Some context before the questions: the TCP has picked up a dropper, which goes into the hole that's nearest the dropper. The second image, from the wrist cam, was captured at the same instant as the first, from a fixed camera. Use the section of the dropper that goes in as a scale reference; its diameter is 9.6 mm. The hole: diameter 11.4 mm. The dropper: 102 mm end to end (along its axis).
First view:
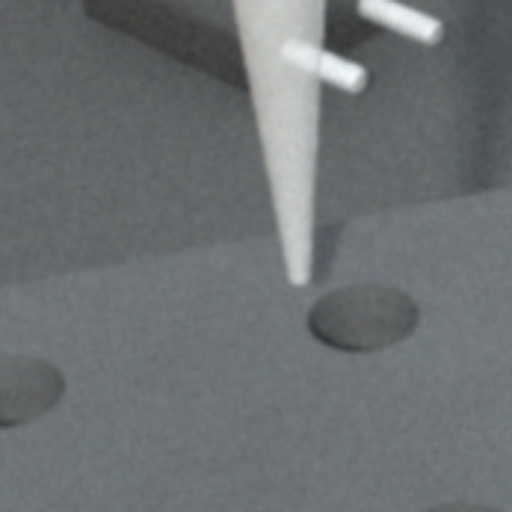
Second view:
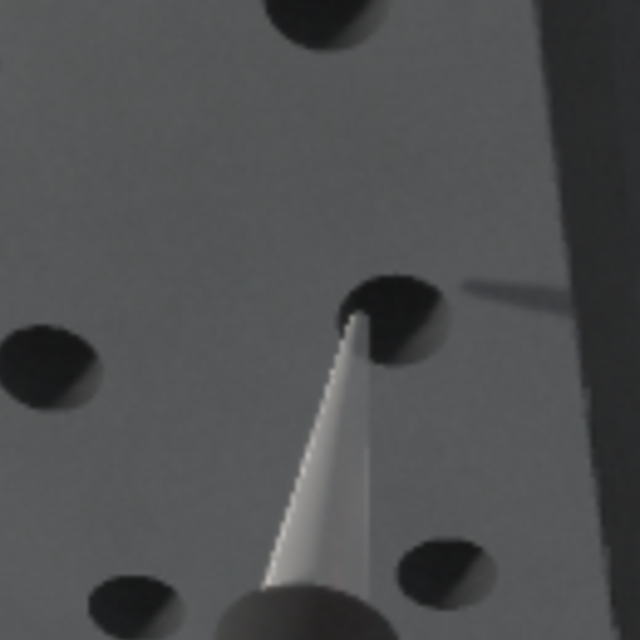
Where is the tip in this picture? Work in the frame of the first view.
[299, 278]

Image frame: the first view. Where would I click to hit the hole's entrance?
[363, 317]

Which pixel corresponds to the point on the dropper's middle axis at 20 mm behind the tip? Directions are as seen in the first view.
[288, 120]

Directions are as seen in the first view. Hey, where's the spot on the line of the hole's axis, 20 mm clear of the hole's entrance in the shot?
[354, 155]

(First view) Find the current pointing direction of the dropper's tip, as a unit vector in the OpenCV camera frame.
[-0.03, 0.83, 0.56]

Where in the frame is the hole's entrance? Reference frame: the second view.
[395, 321]

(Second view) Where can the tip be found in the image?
[359, 320]

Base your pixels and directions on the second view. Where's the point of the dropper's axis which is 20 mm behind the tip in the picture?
[337, 460]

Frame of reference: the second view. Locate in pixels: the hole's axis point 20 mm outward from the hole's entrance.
[394, 454]

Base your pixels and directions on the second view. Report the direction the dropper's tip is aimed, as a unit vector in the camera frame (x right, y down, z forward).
[0.14, -0.69, 0.71]

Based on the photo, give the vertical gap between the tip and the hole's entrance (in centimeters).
0.8

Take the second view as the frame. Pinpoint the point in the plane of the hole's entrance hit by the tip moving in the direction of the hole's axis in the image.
[361, 269]

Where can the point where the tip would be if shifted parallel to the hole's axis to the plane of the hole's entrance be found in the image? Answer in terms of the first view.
[303, 343]

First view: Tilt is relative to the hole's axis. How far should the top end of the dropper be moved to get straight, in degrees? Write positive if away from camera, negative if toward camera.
+5°

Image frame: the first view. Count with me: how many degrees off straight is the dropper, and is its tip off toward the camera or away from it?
5 degrees, away from the camera.

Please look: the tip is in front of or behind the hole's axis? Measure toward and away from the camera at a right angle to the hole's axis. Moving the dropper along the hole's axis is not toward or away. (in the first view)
In front

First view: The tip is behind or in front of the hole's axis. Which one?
In front

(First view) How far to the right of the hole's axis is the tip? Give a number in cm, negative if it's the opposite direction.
-0.6

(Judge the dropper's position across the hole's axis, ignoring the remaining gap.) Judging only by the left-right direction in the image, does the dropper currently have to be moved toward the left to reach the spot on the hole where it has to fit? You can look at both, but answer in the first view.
No
